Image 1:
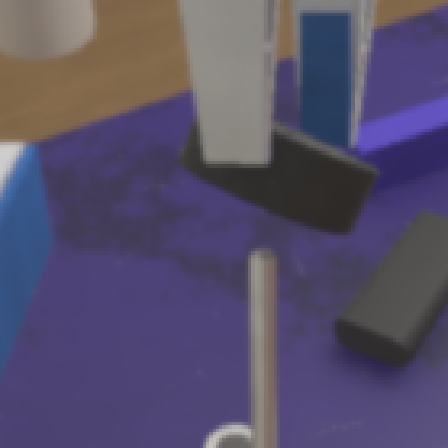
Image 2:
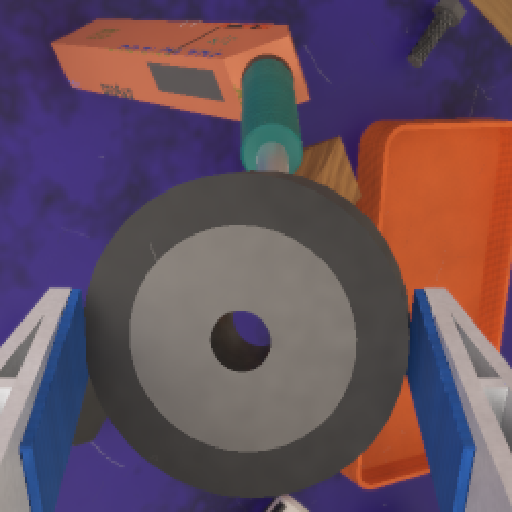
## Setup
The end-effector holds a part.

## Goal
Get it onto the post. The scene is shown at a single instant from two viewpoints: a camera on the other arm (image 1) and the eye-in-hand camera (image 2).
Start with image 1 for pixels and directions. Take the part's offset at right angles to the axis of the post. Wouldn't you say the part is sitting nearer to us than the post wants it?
No

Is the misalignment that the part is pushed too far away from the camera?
Yes

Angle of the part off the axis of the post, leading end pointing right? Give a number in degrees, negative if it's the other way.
-23

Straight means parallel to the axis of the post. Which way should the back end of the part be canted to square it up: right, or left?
It should be canted left.

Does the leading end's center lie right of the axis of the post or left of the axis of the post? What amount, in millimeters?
Right, 0.1 mm

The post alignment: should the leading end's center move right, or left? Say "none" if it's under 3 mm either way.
none
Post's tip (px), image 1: (264, 251)
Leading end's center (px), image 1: (264, 197)
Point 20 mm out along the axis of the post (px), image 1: (264, 164)
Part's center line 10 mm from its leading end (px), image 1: (281, 158)
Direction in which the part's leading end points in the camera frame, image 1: [-0.40, 0.91, 0.09]
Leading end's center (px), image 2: (260, 319)
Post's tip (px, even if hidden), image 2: (278, 271)
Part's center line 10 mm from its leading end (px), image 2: (248, 332)
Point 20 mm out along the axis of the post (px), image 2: (283, 340)
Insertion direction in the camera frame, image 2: [0.00, -0.54, 0.84]
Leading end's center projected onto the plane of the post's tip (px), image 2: (259, 279)
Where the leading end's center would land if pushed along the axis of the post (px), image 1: (264, 249)

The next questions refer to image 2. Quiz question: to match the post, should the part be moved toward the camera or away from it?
Toward it

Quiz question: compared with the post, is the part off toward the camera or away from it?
Away from it
